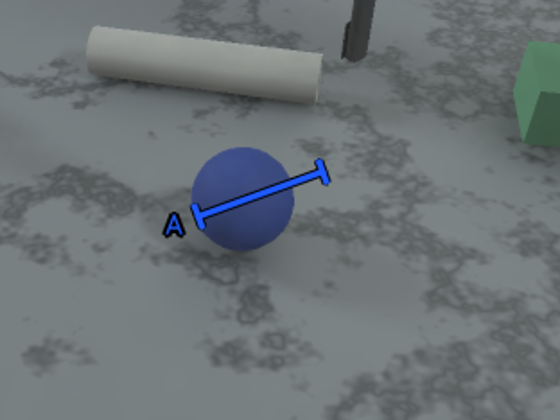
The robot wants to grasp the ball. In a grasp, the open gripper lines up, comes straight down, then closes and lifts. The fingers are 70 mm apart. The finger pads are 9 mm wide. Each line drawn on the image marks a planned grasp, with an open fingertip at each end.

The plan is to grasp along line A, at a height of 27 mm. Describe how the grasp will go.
It's held firmly, and lifts cleanly.
